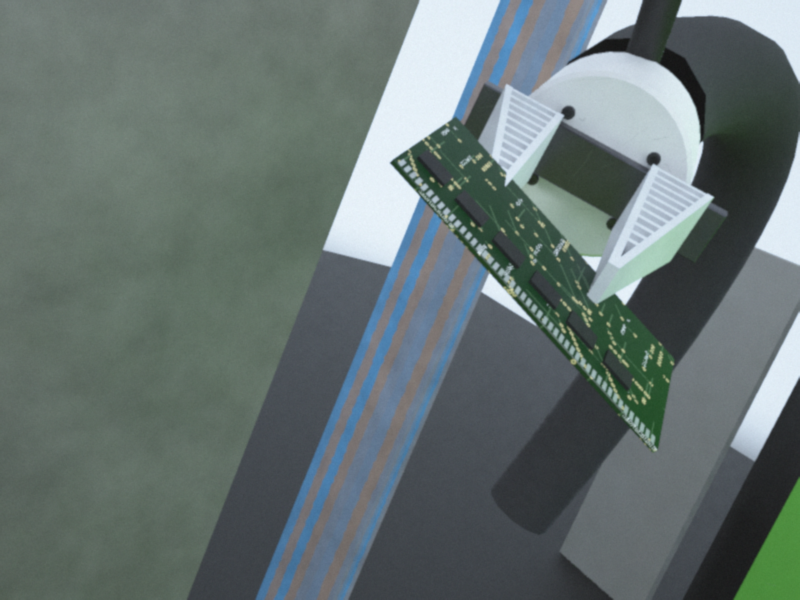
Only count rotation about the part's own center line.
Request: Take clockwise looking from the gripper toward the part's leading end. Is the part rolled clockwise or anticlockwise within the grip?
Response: anticlockwise
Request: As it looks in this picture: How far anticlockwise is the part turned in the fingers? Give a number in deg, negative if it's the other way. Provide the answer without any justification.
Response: -20
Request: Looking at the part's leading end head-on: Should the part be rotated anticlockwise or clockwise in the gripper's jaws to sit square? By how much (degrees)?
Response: anticlockwise, 20°
